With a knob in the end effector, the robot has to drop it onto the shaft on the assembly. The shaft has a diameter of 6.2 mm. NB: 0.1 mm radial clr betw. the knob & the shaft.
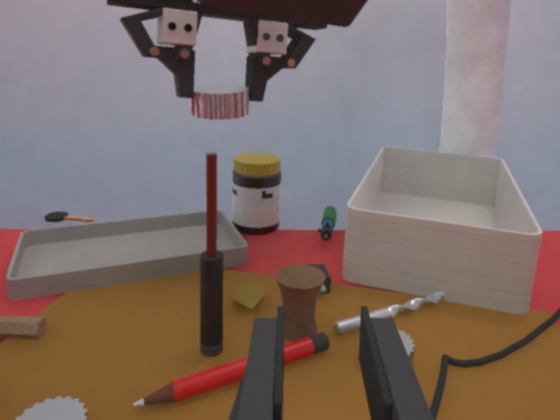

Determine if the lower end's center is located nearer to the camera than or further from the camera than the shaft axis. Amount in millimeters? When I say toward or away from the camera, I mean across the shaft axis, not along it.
Unclear from this view: probably between 0.0 mm and 11.0 mm further. A closer look or another angle would help.

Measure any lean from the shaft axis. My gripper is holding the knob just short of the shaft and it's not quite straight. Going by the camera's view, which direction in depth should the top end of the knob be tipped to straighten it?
Away from the camera

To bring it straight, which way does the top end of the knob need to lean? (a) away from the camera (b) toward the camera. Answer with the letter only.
a
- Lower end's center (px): [220, 113]
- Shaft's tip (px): [211, 153]
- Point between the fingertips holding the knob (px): [220, 99]
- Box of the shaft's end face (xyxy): [206, 152, 217, 155]
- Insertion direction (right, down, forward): [-0.04, 0.97, 0.23]
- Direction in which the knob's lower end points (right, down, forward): [-0.01, 0.96, 0.29]
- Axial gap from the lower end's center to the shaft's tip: 22.6 mm
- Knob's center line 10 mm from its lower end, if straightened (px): [220, 95]
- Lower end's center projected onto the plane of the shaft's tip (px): [220, 151]
